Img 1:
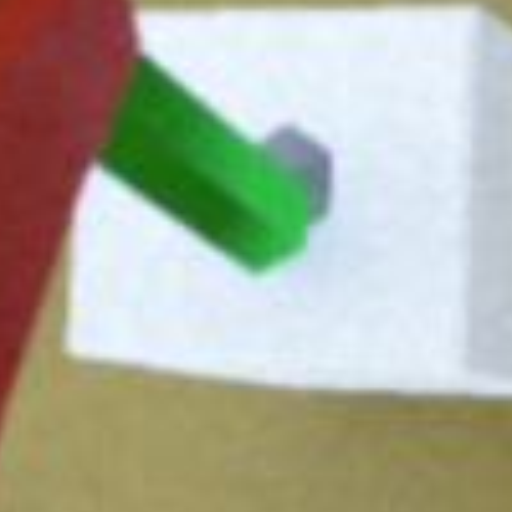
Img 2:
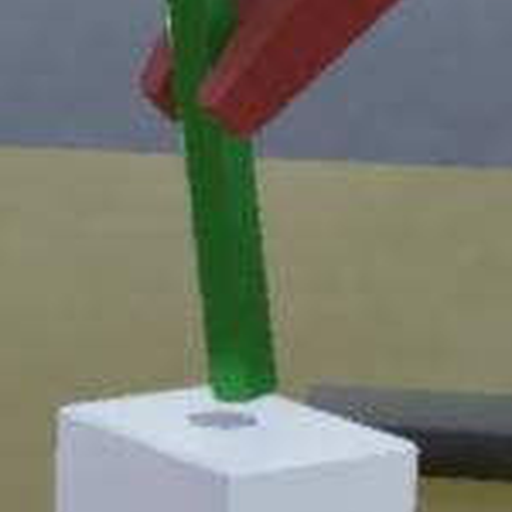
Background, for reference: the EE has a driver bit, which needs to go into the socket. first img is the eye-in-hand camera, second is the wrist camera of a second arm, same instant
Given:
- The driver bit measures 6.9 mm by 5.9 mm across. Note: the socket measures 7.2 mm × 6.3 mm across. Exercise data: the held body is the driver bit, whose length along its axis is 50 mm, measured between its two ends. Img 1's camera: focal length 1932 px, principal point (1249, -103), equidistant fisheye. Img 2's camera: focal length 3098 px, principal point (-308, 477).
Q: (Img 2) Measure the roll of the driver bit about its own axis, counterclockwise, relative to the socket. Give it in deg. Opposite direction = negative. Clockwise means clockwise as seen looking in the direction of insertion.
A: 0

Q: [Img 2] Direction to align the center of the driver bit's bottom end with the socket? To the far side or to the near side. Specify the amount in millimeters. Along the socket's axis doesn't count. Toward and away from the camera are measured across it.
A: near side, 1.6 mm

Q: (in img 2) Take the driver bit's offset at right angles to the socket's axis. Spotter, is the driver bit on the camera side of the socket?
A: No

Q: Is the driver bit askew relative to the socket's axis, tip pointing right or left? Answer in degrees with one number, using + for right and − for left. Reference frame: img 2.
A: +8

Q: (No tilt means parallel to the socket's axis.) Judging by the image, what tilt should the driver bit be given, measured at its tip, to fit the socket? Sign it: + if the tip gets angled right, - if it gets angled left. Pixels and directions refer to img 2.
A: -8°

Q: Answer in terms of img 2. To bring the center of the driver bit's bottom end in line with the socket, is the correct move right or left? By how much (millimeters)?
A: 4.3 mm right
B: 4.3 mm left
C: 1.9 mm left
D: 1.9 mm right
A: C

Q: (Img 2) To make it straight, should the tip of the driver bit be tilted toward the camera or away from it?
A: The tip should be tilted 6° toward the camera.

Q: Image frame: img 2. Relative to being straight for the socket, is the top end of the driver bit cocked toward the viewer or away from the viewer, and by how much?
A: Toward the viewer, 6°

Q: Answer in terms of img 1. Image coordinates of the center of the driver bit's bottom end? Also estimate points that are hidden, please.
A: (266, 220)

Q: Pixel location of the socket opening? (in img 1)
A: (285, 182)

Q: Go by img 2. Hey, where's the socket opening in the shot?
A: (221, 419)

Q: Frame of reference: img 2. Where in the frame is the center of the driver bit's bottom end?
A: (244, 392)

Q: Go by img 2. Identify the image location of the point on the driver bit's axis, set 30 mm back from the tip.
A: (209, 78)

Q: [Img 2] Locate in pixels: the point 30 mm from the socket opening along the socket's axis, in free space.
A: (235, 96)

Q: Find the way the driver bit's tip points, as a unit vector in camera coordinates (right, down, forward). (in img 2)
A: [0.17, 0.93, 0.34]

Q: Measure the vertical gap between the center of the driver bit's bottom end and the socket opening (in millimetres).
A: 2.3 mm

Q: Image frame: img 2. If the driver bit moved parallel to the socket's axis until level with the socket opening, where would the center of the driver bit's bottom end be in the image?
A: (243, 416)

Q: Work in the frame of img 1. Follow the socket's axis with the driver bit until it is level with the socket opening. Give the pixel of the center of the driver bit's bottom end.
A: (284, 226)

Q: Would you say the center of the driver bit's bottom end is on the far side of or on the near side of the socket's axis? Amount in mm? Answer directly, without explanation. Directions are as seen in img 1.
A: near side, 0.8 mm

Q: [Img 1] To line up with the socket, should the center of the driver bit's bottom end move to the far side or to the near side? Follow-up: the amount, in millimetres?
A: far side, 0.8 mm
